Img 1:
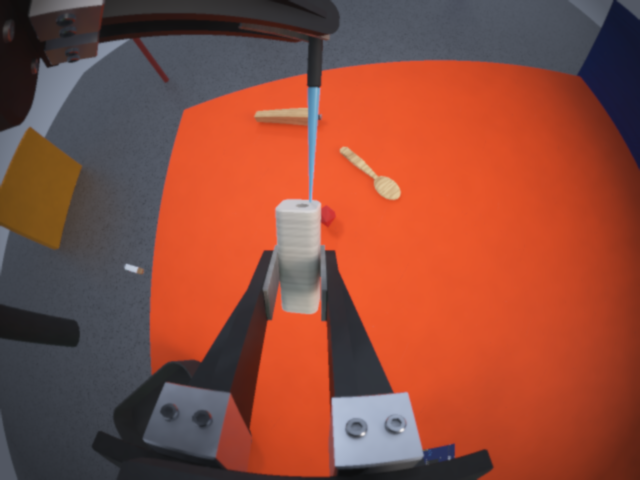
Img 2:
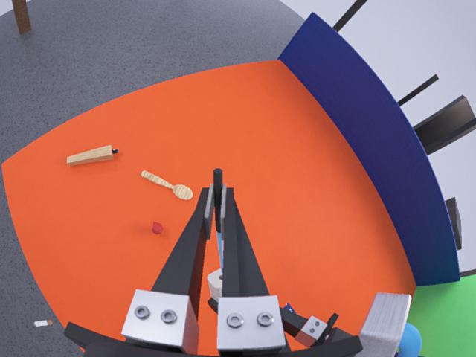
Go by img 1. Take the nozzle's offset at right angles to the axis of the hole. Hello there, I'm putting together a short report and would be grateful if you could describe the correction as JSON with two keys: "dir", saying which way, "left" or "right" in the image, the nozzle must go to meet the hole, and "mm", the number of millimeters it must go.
{"dir": "left", "mm": 3.7}

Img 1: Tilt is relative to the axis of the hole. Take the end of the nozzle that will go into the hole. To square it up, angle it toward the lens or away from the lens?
Toward the lens

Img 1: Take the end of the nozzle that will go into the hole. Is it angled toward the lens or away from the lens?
Away from the lens

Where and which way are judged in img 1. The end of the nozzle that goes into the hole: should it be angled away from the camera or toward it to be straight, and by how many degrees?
Toward the camera, 2.0°

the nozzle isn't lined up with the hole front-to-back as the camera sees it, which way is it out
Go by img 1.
back, away from the camera
